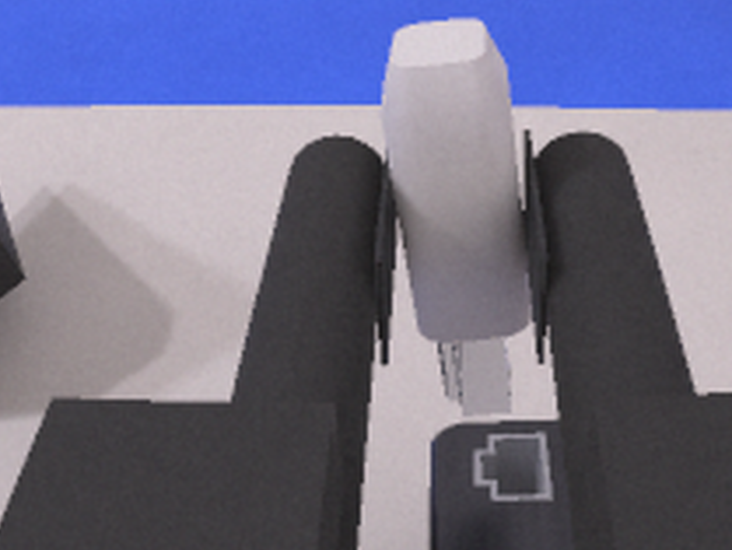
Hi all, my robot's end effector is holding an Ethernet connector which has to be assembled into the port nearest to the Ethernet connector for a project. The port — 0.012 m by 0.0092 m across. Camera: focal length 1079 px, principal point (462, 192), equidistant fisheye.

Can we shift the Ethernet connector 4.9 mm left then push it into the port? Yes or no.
No. That move goes the wrong way. Tilt the Ethernet connector's back end 6° right, pivoting on its leading end. Move the Ethernet connector 4.9 mm right. Then slide it straight in.
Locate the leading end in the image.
(486, 387)
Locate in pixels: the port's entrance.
(519, 466)
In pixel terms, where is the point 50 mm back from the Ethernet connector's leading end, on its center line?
(440, 56)
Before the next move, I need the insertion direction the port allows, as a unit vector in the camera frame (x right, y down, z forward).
[0.01, 0.86, 0.51]
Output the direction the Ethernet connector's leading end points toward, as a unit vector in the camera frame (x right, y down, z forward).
[0.12, 0.85, 0.52]
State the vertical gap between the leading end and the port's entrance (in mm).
15.9 mm
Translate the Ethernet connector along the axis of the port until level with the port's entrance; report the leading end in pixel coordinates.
(486, 467)
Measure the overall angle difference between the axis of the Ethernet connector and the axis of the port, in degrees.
6°
